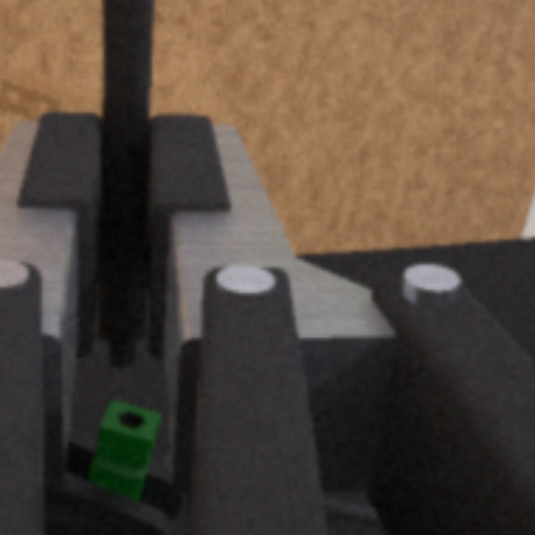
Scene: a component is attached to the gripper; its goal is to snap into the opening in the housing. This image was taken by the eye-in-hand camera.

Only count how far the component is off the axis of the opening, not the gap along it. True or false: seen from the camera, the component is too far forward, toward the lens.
True
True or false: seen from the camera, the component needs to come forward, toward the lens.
False
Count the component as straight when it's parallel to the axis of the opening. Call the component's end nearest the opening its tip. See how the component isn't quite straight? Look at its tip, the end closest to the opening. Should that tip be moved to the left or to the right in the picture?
Left
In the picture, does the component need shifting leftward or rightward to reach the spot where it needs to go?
It needs shifting rightward.
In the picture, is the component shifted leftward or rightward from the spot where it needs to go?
It's shifted leftward.
